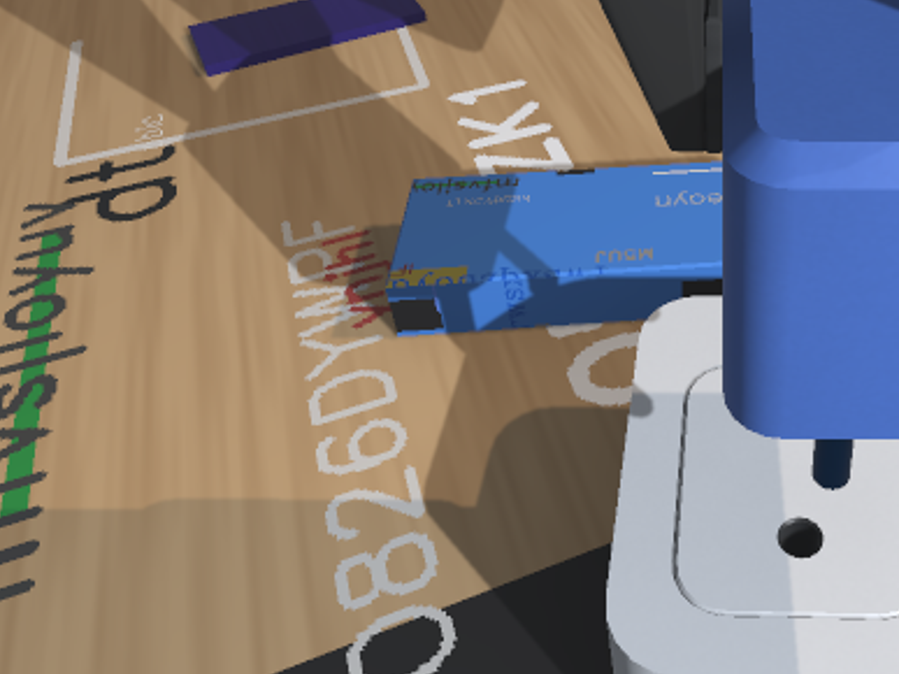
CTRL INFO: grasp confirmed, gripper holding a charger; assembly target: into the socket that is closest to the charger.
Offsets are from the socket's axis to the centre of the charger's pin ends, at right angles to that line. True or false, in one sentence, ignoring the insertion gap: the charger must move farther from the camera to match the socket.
True, it must move farther from the camera.
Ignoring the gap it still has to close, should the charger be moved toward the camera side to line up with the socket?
No
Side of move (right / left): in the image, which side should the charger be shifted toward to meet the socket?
Left
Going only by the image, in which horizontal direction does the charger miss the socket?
Rightward
